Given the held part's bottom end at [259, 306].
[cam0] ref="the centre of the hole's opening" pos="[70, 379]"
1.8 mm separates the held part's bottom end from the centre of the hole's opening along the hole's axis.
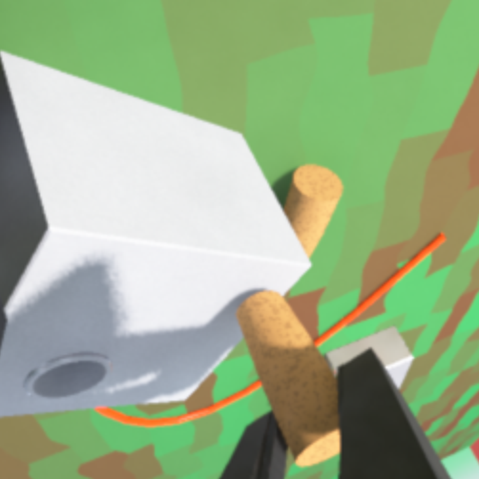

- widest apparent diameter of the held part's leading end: 50 px
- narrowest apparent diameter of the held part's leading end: 25 px
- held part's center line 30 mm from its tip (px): [322, 428]
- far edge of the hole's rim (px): [80, 392]
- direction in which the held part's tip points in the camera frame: [-0.45, -0.76, 0.47]
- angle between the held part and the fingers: 46°
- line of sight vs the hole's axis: 62°
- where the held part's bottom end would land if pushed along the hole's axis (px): [256, 300]
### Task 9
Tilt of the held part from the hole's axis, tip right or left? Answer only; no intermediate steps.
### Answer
left
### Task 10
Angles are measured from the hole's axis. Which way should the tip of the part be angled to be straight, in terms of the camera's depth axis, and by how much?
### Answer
Toward the camera, 3°
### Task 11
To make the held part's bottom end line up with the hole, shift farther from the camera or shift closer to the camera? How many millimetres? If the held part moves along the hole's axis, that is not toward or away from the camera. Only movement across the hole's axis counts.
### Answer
farther, 5.6 mm
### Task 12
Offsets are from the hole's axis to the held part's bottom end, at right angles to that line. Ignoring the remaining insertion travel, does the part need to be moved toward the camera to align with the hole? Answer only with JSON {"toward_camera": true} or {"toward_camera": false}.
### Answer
{"toward_camera": false}
